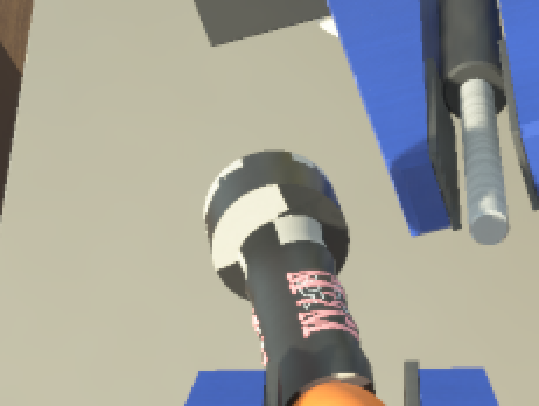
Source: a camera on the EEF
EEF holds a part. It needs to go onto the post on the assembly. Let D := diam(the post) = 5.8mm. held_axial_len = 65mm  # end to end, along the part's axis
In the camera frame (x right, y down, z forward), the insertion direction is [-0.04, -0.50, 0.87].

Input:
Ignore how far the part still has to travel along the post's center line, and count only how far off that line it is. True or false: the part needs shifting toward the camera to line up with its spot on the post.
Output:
False
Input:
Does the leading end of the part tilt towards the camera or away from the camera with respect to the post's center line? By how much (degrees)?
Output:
Away, 3.1 deg
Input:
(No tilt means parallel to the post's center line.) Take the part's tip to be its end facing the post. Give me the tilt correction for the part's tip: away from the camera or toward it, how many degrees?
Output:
Toward the camera, 3.1°
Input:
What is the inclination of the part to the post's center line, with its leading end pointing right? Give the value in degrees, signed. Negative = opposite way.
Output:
-11.6
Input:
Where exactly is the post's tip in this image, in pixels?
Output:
(489, 229)
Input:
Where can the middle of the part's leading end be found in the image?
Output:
(270, 209)
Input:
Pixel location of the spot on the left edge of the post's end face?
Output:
(471, 229)
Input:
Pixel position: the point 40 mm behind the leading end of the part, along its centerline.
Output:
(318, 371)
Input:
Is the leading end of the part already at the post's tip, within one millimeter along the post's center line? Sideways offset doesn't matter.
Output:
No
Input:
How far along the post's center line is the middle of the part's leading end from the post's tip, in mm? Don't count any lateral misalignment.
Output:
13 mm
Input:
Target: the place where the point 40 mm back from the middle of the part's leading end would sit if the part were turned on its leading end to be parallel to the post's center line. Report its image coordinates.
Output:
(243, 391)
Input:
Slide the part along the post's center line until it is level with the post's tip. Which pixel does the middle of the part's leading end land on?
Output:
(277, 163)
